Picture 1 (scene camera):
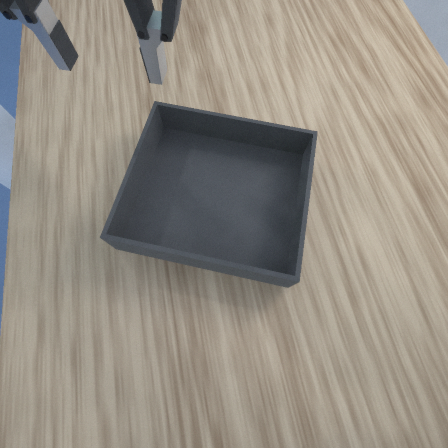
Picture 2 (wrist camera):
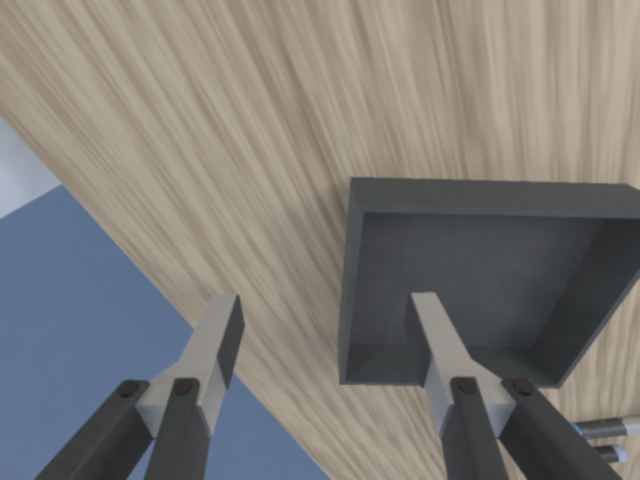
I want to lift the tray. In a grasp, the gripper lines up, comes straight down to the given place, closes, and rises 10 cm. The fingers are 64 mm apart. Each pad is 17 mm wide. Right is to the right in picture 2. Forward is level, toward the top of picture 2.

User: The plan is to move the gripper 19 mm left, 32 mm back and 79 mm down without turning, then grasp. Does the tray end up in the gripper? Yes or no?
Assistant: No
